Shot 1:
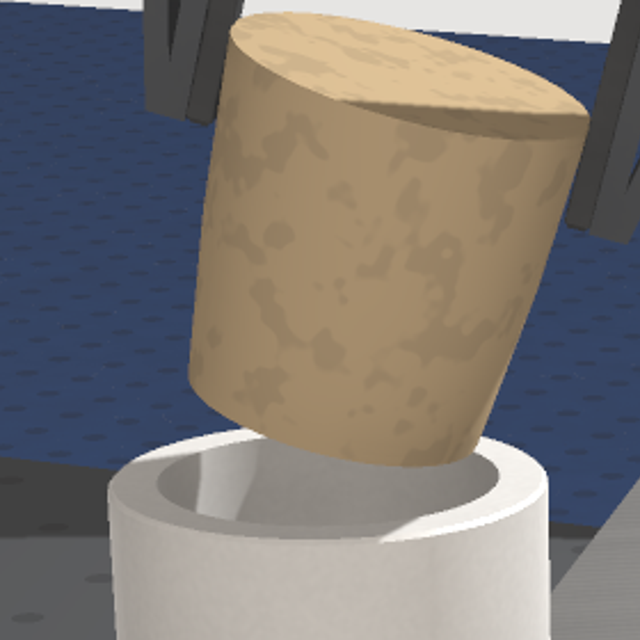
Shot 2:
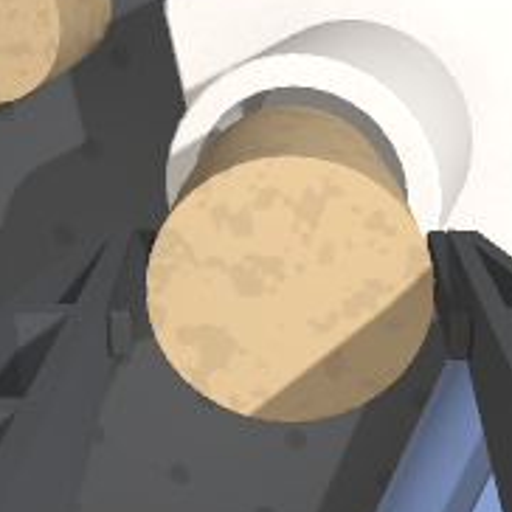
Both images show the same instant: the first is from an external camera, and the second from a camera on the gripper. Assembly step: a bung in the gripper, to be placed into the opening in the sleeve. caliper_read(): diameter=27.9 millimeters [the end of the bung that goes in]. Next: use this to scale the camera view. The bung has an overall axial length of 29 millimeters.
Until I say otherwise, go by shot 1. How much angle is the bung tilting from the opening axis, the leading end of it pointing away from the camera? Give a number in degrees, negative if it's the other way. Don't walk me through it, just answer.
+5
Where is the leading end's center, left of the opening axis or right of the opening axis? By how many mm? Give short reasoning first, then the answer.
Leading end at (334, 406), opening at (328, 477)
Gap along the axis ≈ 5.9 mm
Pushed straight in, it lands at (336, 474)
Its miss has a component of 8.1 px right
Scale that way ≈ 11.97 px/mm
Offset = 8.1 / 11.97 = 0.7 mm
Answer: Right, 0.7 mm
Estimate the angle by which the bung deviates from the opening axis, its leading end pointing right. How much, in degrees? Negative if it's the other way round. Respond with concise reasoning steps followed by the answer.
Leading end at (334, 406)
20 mm back along its center line: (387, 178)
If it were straight, that would be at (325, 166)
The difference has a component of 62.0 px right
At about 12.35 px/mm, that's 62.0 / 12.35 = 5.0 mm
Its rear end leans asin(5.0 / 20) = 14° that way, so its leading end points left
Answer: -14
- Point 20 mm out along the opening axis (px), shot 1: (319, 241)
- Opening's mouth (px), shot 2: (298, 195)
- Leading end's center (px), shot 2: (290, 201)
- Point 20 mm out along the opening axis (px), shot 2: (253, 242)
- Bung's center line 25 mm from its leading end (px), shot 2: (290, 279)
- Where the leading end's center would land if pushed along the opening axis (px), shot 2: (302, 188)
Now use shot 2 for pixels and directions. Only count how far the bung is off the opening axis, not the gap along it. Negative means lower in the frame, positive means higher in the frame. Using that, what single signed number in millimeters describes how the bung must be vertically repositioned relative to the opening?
-0.9 mm
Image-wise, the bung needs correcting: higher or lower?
Lower
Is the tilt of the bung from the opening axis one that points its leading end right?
No
